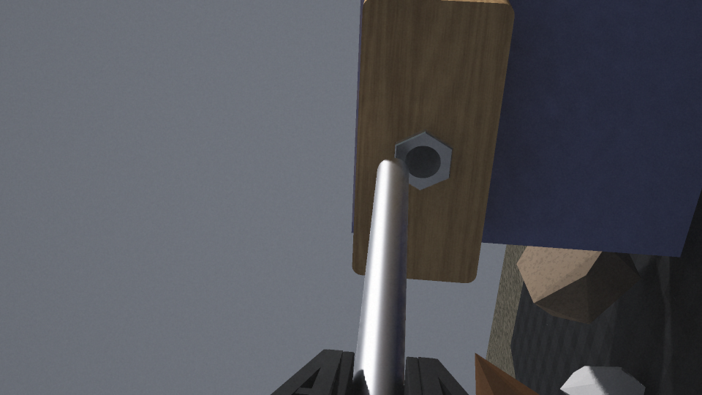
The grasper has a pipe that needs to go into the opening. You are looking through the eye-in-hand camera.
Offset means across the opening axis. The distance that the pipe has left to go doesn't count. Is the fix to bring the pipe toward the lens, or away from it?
Toward the lens, 0.6 mm.
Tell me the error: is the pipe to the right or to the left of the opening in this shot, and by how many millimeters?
To the left, 9.6 millimeters
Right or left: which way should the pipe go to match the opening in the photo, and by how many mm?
Right, 9.6 mm
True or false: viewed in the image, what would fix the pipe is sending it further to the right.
True
